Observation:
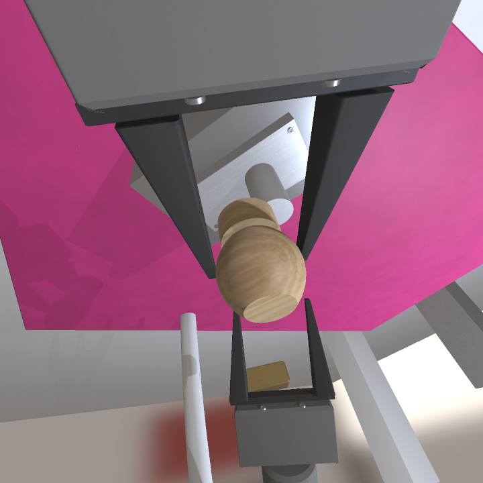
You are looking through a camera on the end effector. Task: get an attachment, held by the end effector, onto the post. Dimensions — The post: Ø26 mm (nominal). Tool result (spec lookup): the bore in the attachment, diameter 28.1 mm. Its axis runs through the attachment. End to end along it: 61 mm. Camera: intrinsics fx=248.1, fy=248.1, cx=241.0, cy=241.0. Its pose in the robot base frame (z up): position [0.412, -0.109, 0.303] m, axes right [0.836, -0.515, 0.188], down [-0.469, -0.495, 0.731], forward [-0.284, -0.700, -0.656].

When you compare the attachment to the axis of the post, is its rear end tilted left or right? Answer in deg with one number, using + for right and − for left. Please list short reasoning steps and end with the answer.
Leading end at [245, 220]
50 mm back along its center line: [264, 289]
If it were straight, that would be at [266, 290]
The difference has a component of 0.8 px left
At about 2.06 px/mm, that's 0.8 / 2.06 = 0.4 mm
Its rear end leans asin(0.4 / 50) = 0° that way
So: 0
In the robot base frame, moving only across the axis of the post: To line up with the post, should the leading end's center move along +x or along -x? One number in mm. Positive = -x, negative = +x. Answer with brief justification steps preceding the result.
Move right ≈ 19.8 mm, along [0.97, -0.24, 0.00]
Move to the far side ≈ 17.2 mm, along [-0.24, -0.97, 0.00]
x: 19.8 × 0.97 + 17.2 × -0.24 = 15.1 mm
So: -15.1
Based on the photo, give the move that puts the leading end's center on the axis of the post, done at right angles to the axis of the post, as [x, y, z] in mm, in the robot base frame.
[15.1, -21.5, 0.0]
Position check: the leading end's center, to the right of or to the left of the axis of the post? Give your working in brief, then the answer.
Leading end at [245, 220], post at [275, 213]
Gap along the axis ≈ 14.3 mm
Pushed straight on, it lands at [241, 206]
Its miss has a component of 29.4 px left
Scale that way ≈ 1.48 px/mm
Offset = 29.4 / 1.48 = 19.9 mm
So: Left
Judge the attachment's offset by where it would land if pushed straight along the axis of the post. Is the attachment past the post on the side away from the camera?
No
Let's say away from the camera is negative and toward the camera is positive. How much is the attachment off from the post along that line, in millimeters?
+17.2 mm
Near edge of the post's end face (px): [271, 200]
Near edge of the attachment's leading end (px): [236, 199]
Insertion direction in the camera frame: [-0.19, -0.73, 0.66]
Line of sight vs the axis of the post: 45 degrees
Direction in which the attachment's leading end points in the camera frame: [-0.17, -0.71, 0.68]
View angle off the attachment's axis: 43 degrees
